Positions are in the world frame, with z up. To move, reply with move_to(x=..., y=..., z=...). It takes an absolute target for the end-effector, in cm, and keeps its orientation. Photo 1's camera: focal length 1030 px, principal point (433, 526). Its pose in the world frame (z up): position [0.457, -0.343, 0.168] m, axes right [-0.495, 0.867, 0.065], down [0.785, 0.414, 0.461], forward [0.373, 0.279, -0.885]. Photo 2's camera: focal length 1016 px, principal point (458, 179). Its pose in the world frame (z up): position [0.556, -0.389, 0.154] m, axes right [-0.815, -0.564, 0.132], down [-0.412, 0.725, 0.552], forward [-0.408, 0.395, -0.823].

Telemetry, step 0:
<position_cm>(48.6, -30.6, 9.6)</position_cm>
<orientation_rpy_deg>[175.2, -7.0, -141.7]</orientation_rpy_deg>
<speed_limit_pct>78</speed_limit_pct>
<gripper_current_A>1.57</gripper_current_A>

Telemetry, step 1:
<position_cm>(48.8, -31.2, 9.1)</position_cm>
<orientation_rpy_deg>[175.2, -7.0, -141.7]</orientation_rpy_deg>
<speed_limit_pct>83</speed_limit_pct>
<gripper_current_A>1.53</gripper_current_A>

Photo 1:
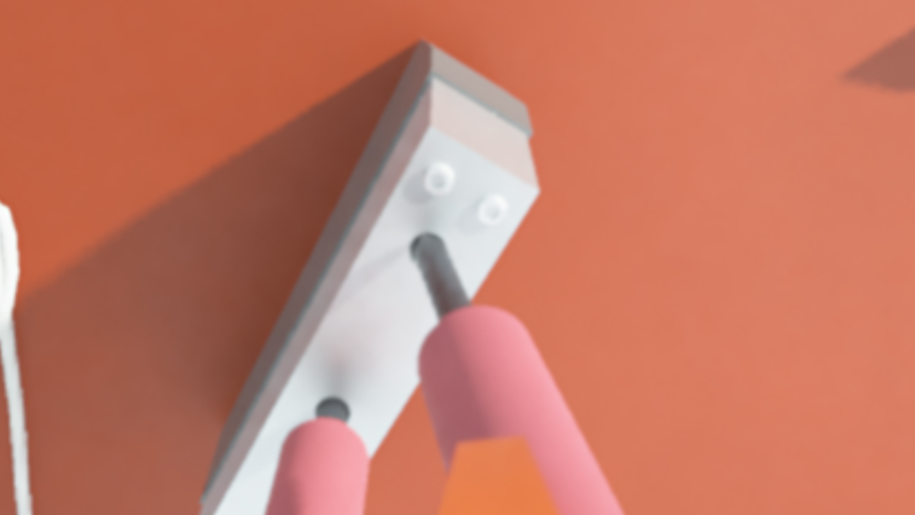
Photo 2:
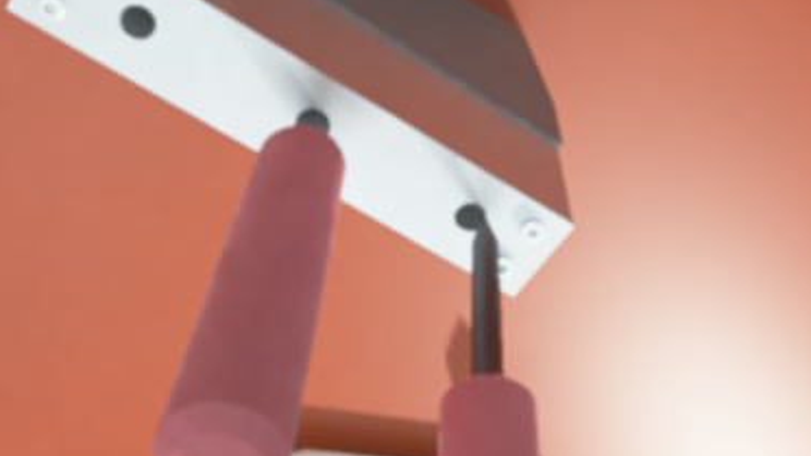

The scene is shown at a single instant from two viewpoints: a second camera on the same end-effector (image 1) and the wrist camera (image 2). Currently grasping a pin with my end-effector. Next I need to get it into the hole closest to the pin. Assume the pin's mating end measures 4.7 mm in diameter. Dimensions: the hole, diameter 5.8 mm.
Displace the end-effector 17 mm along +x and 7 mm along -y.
move_to(x=50.5, y=-31.9, z=9.1)

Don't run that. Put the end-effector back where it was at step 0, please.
move_to(x=48.6, y=-30.6, z=9.6)
